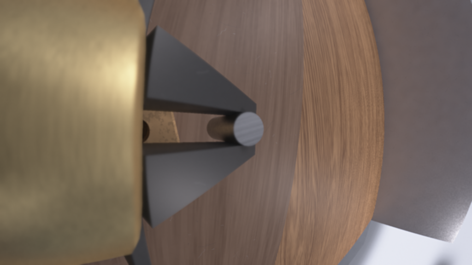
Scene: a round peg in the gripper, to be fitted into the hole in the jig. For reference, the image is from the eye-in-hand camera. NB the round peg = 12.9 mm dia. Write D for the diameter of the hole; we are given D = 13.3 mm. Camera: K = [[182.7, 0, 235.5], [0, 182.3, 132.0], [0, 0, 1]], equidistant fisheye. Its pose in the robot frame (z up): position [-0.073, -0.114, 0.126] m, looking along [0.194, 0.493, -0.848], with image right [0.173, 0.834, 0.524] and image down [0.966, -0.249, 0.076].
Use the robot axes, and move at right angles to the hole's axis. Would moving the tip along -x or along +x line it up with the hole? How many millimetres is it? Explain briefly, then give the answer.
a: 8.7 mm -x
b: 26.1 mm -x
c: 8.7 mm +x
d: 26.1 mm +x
Move right ≈ -44.0 mm, along [0.20, 0.98, 0.00]
Move down in the image ≈ 0.1 mm, along [0.98, -0.20, 0.00]
x: -44.0 × 0.2 + 0.1 × 0.98 = -8.7 mm
So: a
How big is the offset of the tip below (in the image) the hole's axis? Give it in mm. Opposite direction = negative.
-0.1
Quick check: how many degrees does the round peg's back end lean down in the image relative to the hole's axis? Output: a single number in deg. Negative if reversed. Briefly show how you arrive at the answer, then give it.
Tip at (217, 128)
30 mm back along its center line: (240, 128)
If it were straight, that would be at (248, 132)
The difference has a component of 3.7 px up in the image
At about 2.37 px/mm, that's 3.7 / 2.37 = 1.6 mm
Its back end leans asin(1.6 / 30) = 3° that way, so its tip points down in the image
So: -3
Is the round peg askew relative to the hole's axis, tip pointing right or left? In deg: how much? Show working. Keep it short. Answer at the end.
Tip at (217, 128)
30 mm back along its center line: (240, 128)
If it were straight, that would be at (248, 132)
The difference has a component of 7.3 px left
At about 1.97 px/mm, that's 7.3 / 1.97 = 3.7 mm
Its back end leans asin(3.7 / 30) = 7° that way, so its tip points right
So: Right, 7 deg
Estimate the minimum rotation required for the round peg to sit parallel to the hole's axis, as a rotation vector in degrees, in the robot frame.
[-6, 4, 0]
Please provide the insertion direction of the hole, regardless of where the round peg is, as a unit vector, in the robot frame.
[0.00, 0.00, -1.00]
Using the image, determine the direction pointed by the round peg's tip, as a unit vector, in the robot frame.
[0.08, 0.11, -0.99]
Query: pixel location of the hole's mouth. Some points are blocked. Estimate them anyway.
(137, 131)
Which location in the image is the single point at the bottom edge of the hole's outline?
(138, 144)
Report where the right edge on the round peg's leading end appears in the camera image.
(228, 127)
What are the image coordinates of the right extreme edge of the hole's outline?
(149, 130)
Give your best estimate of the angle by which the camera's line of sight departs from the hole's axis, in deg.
4 deg
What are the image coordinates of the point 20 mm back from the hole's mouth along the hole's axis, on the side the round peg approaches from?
(138, 134)
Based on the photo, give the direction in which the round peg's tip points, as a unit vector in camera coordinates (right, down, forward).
[-0.41, -0.03, 0.91]
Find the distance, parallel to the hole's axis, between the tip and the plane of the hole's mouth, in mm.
Unclear from nearly end-on: probably 0 to 10 mm. A look from the side would help.
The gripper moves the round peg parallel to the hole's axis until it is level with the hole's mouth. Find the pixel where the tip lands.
(214, 127)
